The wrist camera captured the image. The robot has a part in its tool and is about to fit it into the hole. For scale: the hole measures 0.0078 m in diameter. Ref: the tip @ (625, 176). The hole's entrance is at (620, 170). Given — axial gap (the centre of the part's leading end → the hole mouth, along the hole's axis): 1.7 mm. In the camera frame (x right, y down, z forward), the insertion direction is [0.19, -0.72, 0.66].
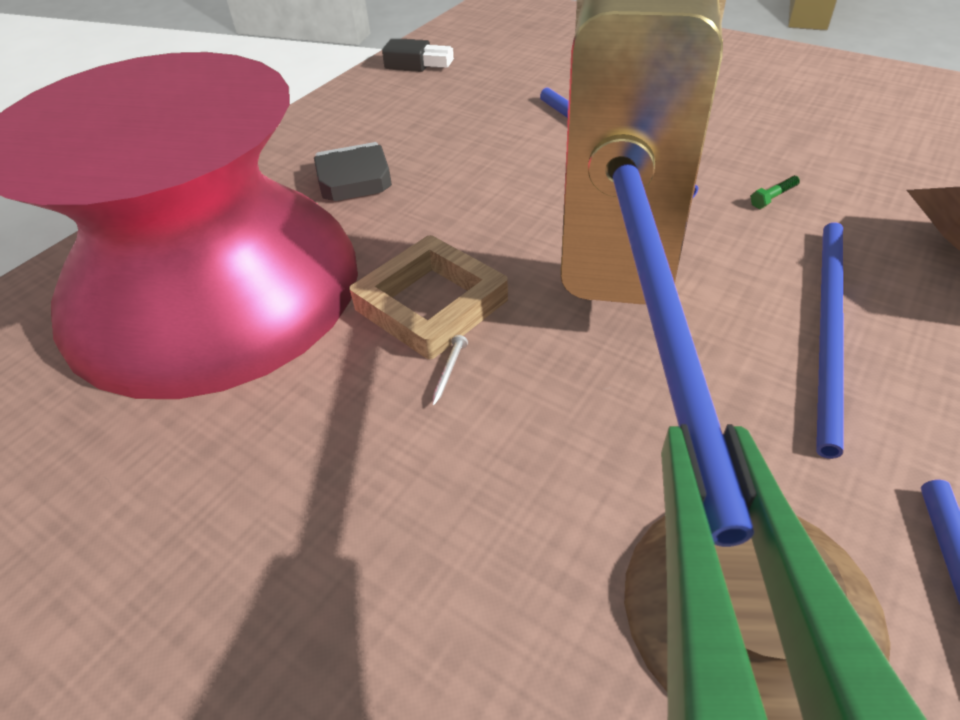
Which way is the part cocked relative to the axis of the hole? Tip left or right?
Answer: Left

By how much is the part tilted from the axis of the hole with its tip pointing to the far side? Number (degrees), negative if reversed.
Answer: 1.9

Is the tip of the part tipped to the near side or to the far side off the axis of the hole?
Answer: Far side
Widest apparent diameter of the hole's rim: 27 px
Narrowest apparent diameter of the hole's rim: 24 px
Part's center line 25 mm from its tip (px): (640, 226)
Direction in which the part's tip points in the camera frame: [0.00, -0.71, 0.71]
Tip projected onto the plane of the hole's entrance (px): (626, 173)
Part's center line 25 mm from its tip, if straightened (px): (620, 228)
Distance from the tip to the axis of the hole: 1.9 mm
